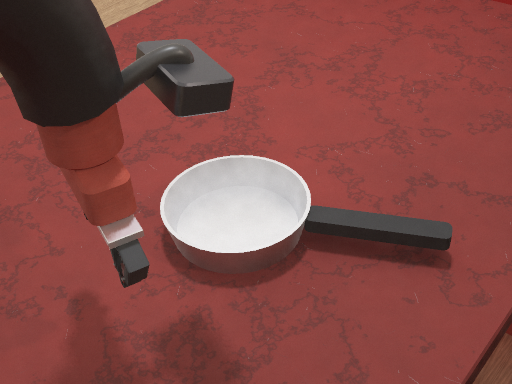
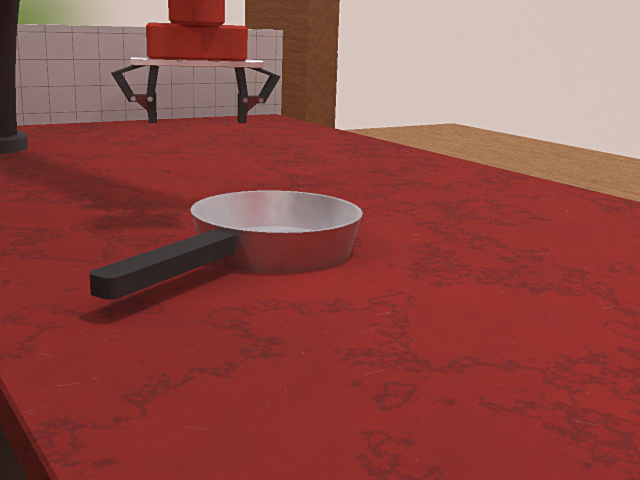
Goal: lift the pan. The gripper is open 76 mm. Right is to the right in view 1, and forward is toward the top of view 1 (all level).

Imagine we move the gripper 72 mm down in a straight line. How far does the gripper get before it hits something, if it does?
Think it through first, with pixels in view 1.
Path of the gripper's tip: (111, 246) to (128, 309)
Height above the table: 87 mm to 16 mm
Nothing is in the way.
Answer: All the way
